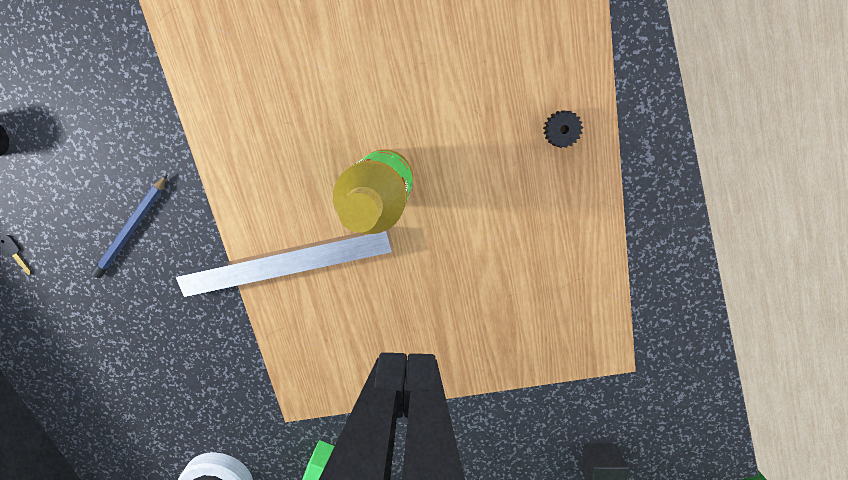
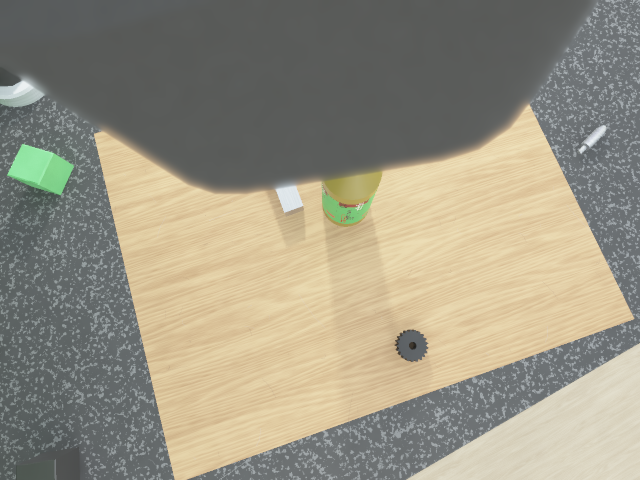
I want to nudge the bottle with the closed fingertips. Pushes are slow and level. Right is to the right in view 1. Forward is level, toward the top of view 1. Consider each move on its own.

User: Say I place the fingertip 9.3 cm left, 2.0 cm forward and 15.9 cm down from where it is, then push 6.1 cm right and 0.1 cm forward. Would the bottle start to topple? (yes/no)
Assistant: yes

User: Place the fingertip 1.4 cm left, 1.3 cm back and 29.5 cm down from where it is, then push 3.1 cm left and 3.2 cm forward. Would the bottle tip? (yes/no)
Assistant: no

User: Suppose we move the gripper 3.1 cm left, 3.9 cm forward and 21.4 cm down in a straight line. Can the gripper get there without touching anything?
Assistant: No

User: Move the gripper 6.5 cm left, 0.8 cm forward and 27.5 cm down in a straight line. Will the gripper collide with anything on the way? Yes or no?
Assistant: Yes
